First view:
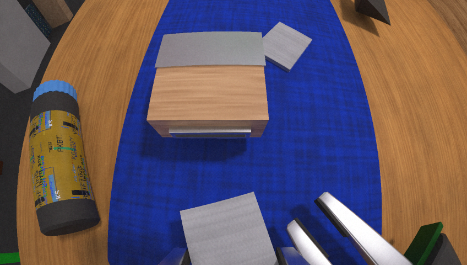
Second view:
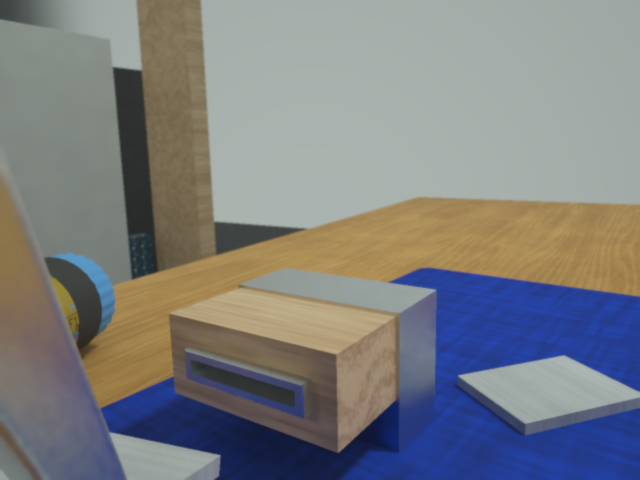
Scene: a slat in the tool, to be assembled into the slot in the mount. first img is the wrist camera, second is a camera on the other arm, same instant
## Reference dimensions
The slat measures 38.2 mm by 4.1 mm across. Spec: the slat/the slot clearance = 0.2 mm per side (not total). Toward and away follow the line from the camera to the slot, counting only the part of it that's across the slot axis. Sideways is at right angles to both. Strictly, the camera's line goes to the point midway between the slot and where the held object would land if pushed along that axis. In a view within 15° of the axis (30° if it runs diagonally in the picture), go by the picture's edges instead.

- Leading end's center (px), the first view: (217, 202)
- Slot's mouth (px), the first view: (209, 135)
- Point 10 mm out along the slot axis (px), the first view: (209, 153)
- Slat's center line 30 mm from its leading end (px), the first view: (233, 260)
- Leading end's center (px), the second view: (142, 448)
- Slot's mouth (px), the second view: (239, 381)
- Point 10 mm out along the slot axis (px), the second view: (212, 396)
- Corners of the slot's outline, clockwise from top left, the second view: (190, 359), (294, 391), (295, 408), (191, 373)
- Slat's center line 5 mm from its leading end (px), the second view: (127, 456)
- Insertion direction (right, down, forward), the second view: [0.57, -0.16, 0.81]
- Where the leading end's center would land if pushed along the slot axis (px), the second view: (250, 385)
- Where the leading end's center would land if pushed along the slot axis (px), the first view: (217, 135)
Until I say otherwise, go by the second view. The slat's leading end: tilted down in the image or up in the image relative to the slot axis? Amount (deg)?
Down, 3 degrees
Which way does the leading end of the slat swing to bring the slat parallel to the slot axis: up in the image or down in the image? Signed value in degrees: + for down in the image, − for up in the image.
-3
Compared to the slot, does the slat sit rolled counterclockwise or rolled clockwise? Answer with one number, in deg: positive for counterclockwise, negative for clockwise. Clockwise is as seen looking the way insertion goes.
1
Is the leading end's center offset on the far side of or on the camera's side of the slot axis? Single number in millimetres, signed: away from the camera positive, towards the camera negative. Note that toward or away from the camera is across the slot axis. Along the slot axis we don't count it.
-3
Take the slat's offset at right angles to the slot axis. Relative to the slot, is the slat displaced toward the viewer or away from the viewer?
Toward the viewer
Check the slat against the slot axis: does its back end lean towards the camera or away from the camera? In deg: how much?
Towards, 21 degrees
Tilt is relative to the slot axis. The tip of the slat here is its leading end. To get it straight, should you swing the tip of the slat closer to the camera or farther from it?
closer
